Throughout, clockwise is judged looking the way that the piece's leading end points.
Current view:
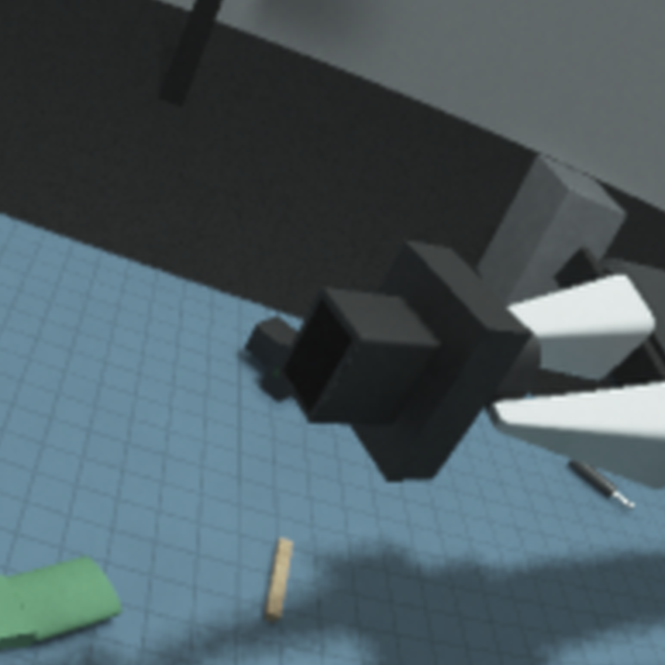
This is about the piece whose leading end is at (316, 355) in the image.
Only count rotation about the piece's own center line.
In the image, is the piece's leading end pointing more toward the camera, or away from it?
toward
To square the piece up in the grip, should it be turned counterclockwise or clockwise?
counterclockwise
